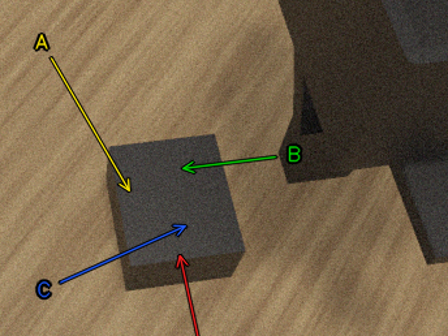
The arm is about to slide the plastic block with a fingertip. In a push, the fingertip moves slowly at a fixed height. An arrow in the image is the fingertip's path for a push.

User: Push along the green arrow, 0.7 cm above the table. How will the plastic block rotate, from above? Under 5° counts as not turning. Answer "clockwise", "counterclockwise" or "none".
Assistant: counterclockwise
